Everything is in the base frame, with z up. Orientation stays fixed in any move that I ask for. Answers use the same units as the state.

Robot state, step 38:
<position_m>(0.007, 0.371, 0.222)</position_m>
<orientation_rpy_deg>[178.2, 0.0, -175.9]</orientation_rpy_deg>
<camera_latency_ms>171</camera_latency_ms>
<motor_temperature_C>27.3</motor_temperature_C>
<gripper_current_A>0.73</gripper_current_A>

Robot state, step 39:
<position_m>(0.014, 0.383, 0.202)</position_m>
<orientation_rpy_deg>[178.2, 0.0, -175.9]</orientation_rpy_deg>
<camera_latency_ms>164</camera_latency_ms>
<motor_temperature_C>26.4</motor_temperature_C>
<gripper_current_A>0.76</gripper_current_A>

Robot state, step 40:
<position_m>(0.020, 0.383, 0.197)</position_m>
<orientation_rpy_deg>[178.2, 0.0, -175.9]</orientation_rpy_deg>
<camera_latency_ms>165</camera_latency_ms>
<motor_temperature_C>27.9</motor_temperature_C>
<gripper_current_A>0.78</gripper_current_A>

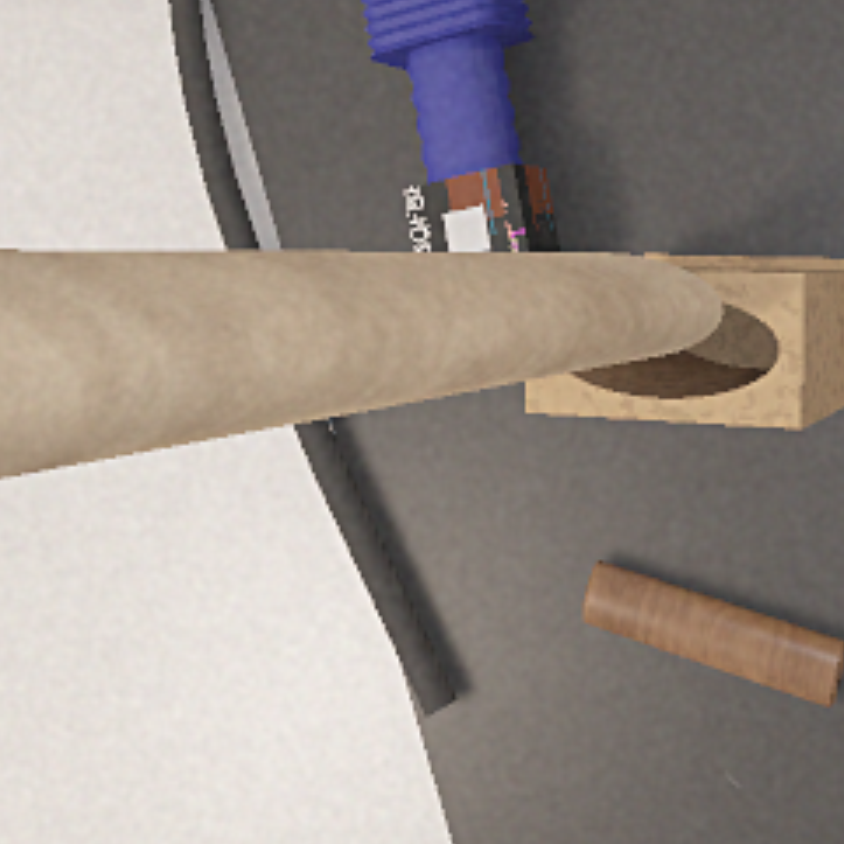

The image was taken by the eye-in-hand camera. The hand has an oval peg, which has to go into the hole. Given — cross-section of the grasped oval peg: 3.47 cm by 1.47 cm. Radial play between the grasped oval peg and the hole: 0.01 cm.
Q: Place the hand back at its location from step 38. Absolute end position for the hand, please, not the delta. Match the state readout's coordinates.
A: (0.007, 0.371, 0.222)
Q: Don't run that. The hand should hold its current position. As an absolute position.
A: (0.020, 0.383, 0.197)
